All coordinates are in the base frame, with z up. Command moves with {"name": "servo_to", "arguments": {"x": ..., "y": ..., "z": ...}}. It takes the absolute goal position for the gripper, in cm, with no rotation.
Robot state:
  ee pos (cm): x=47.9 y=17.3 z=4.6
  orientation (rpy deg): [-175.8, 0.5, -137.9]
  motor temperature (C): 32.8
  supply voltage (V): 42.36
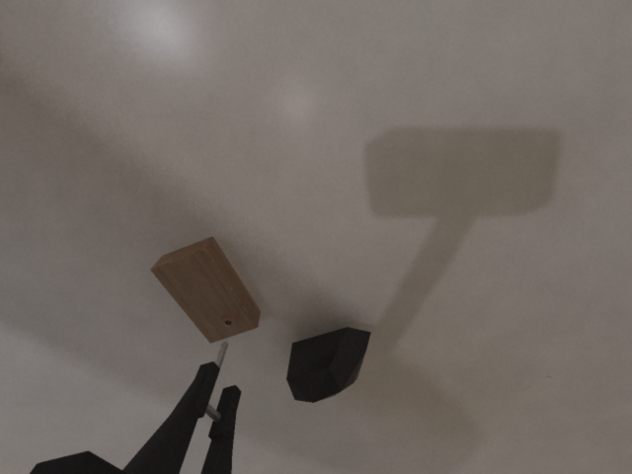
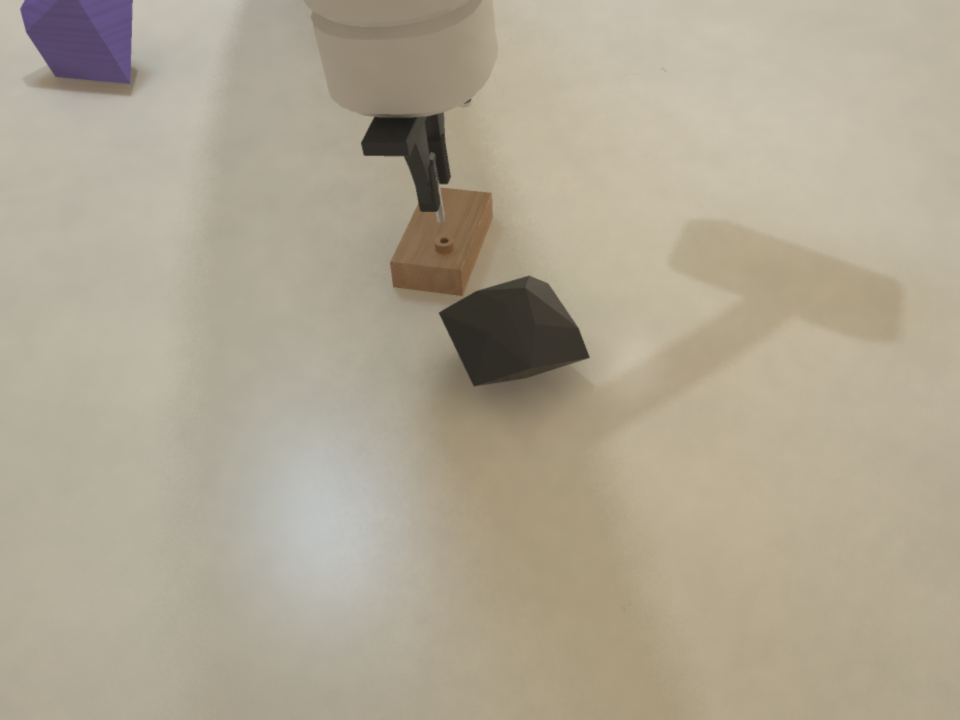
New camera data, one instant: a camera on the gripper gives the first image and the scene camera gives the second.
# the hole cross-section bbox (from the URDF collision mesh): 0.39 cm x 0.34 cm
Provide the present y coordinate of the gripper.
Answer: 17.3
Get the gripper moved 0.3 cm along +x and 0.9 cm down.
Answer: {"name": "servo_to", "arguments": {"x": 48.2, "y": 17.3, "z": 3.7}}
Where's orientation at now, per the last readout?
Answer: [-175.8, 0.5, -137.9]
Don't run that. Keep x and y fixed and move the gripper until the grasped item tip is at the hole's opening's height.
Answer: {"name": "servo_to", "arguments": {"x": 47.9, "y": 17.3, "z": 3.4}}
